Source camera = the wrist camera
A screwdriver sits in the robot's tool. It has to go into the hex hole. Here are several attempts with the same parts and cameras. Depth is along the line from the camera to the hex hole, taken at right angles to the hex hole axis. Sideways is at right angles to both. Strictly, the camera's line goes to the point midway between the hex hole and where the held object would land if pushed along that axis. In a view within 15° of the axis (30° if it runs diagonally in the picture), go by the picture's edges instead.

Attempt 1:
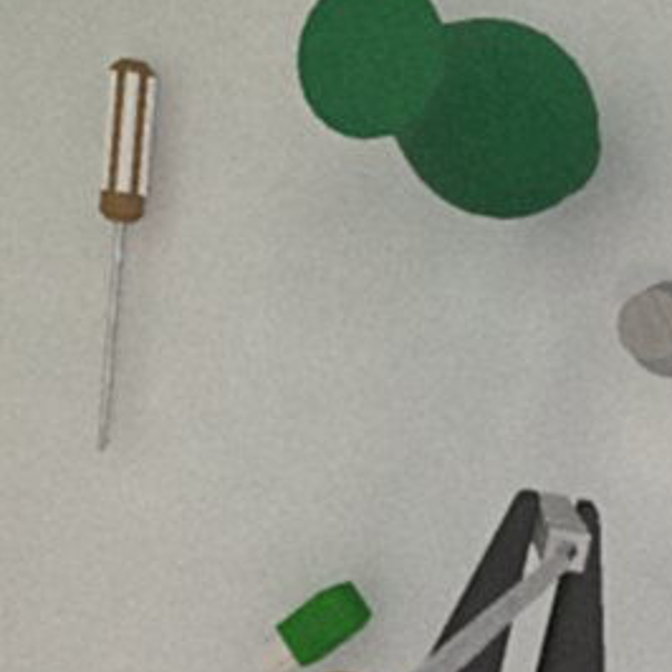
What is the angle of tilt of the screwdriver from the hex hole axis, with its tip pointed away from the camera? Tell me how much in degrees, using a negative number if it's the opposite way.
15

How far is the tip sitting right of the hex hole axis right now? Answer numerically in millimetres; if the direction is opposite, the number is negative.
-1.5
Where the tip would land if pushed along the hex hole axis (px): (555, 549)

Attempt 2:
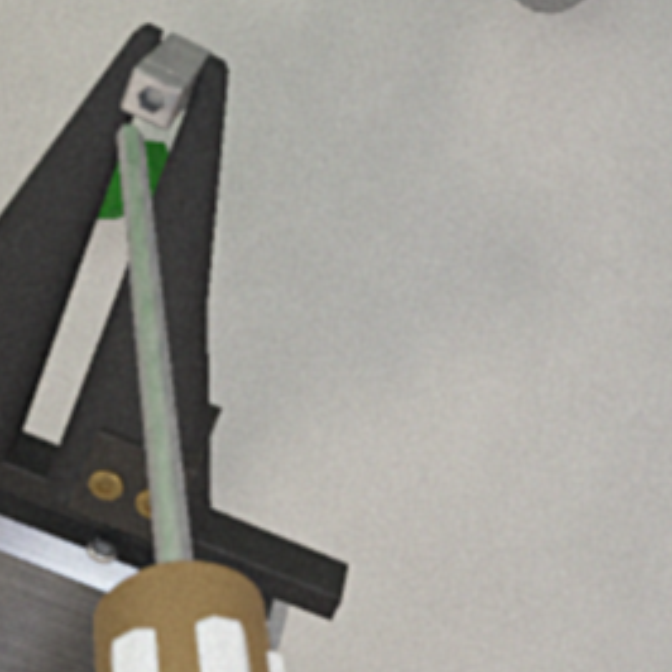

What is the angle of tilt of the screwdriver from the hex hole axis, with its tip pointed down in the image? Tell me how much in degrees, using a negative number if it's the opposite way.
-15

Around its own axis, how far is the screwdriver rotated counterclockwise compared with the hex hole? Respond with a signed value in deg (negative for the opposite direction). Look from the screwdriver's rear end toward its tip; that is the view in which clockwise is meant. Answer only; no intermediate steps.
19
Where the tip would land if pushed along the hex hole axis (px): (151, 109)

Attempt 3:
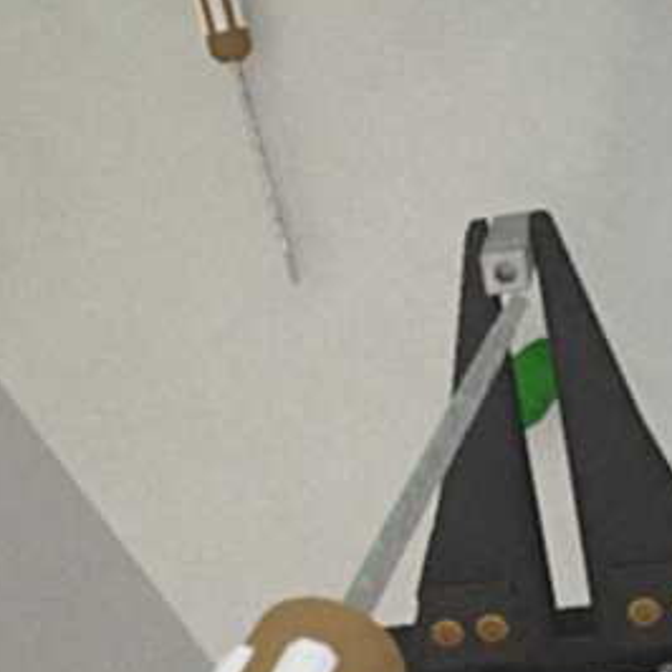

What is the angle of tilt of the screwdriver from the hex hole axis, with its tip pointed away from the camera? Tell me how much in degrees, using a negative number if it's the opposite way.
-7

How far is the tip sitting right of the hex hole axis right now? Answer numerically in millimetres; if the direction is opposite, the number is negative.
2.8
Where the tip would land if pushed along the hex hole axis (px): (524, 275)

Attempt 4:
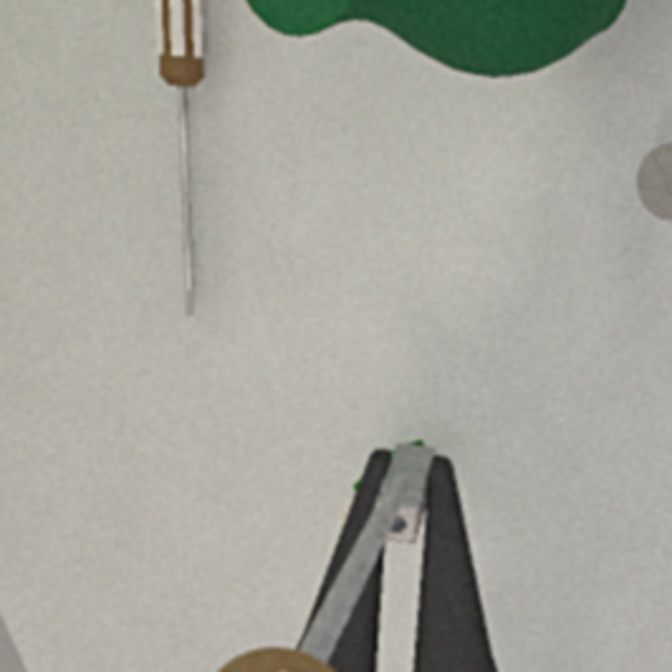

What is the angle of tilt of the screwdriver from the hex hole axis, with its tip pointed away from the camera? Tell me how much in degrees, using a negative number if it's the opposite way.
10
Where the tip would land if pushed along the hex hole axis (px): (400, 482)
